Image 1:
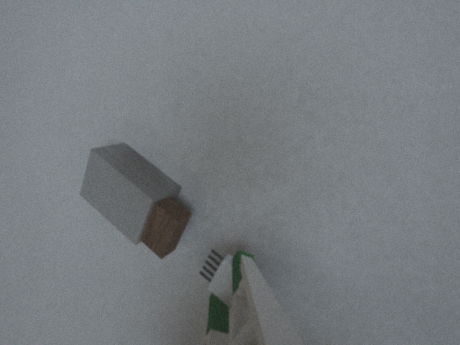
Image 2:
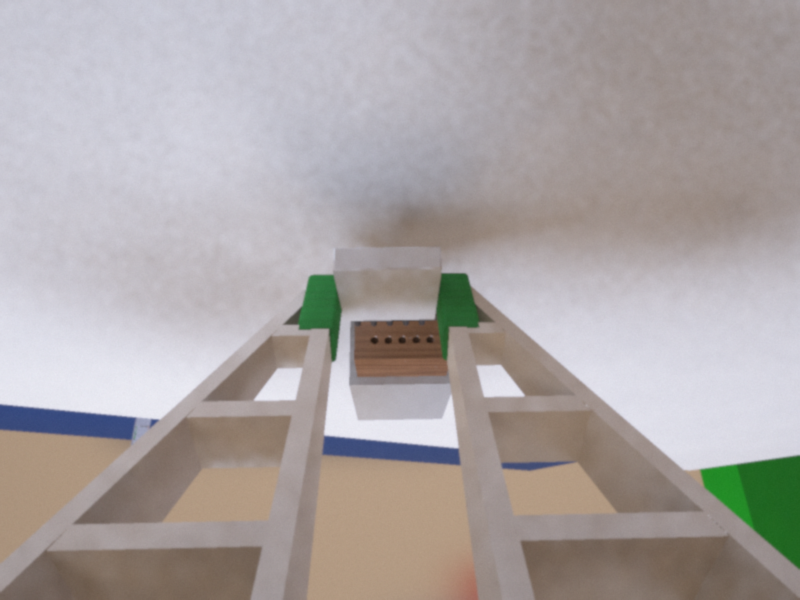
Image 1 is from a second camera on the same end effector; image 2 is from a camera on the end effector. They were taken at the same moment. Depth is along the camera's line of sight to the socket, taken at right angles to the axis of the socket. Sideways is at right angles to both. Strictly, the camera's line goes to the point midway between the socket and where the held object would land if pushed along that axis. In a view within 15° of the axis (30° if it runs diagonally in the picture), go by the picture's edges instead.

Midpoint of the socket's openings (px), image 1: (176, 236)
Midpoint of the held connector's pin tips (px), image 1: (205, 261)
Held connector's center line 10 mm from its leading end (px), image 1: (223, 276)
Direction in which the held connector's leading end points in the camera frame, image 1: [-0.78, -0.54, 0.30]
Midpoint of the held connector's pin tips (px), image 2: (389, 323)
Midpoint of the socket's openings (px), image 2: (402, 339)
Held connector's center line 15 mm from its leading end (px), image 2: (388, 293)
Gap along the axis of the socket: 19 mm
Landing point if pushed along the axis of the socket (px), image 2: (390, 352)
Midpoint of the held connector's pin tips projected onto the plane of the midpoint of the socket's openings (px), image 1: (174, 234)
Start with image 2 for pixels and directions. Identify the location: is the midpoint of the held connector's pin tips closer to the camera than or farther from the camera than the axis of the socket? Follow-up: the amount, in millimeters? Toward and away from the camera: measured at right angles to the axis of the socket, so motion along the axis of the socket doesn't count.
3 mm closer
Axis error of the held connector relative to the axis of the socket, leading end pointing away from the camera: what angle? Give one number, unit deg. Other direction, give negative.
0
